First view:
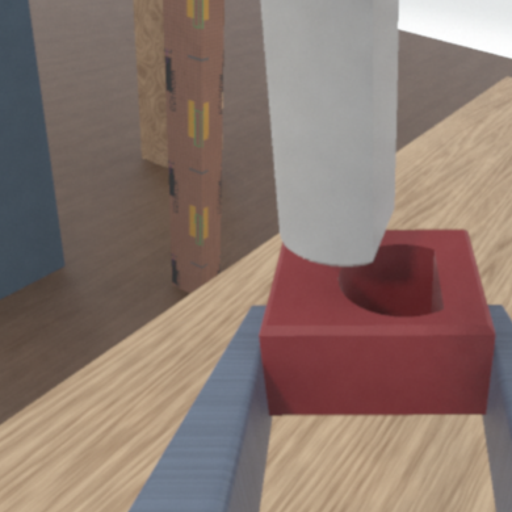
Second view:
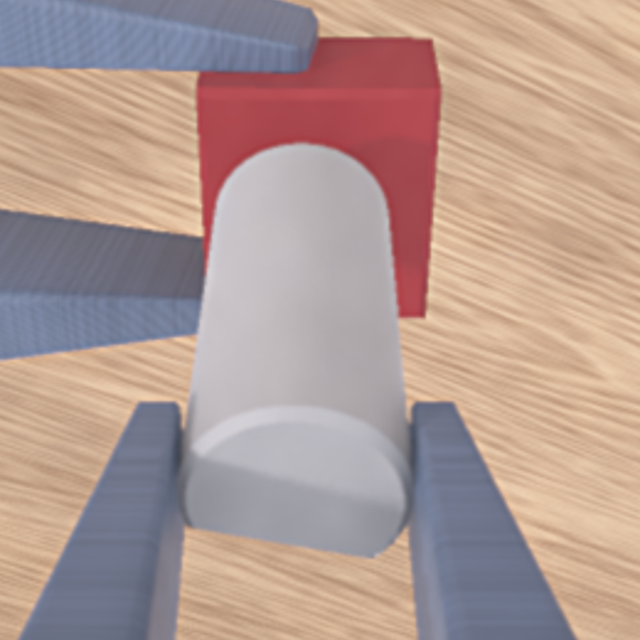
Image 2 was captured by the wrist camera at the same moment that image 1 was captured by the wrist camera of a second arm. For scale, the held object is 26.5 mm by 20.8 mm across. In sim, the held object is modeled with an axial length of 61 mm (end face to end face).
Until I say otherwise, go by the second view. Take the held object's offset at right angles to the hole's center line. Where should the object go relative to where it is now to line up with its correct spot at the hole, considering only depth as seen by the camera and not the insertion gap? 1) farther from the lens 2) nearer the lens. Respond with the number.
1
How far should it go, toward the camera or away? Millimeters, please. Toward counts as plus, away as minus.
-11.2 mm
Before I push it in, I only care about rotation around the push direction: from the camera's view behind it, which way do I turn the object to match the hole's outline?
Counterclockwise
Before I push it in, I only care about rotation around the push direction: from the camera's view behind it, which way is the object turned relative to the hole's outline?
Clockwise
